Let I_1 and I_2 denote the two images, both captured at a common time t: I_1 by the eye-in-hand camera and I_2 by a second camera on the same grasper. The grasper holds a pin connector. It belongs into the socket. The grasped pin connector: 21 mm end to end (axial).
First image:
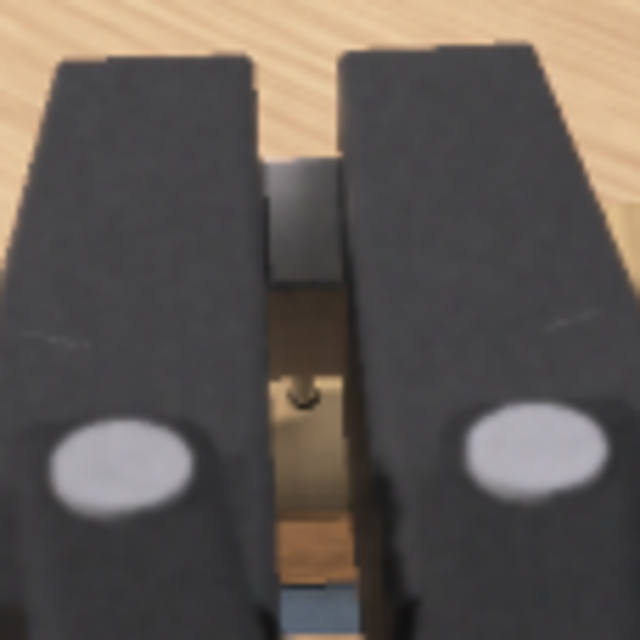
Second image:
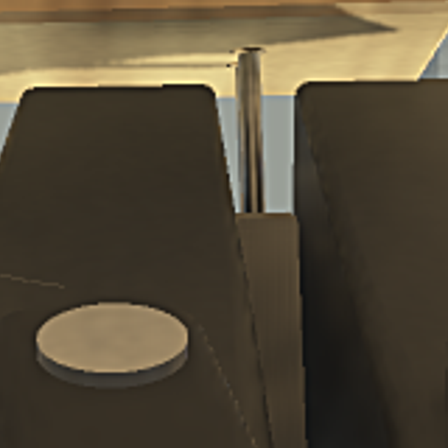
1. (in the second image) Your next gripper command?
It's lined up and straight, so slide it straight in.

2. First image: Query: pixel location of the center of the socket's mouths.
[302, 371]

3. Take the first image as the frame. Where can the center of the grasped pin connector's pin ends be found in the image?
[302, 370]

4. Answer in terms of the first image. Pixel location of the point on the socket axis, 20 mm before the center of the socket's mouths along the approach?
[303, 226]

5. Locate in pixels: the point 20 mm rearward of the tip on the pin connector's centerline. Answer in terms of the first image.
[303, 227]

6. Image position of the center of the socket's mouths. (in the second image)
[246, 58]

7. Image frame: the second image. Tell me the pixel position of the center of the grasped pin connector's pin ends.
[247, 61]

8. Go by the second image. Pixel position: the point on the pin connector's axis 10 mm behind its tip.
[254, 272]

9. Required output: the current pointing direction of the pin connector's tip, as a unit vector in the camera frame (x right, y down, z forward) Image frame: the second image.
[-0.02, -0.98, 0.17]

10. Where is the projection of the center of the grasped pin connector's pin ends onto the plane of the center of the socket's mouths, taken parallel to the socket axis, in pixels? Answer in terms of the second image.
[247, 58]

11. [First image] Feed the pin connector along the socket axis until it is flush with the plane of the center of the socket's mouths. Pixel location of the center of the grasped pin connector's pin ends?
[302, 371]
